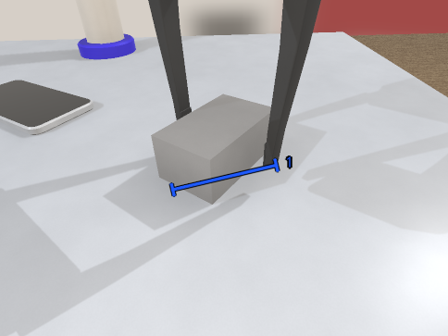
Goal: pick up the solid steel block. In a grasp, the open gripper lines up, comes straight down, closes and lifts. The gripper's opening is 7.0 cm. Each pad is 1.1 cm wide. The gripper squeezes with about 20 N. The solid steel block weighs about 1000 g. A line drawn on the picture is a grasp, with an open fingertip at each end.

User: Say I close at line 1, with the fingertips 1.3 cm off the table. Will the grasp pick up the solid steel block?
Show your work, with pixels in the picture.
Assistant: Open fingertips: (172, 189) and (276, 165)
Way in: clear.
The fingers overlap it by 2.2 cm from their tips.
They meet a corner or a slope.
That's too steep for friction to hold.
Answer: No
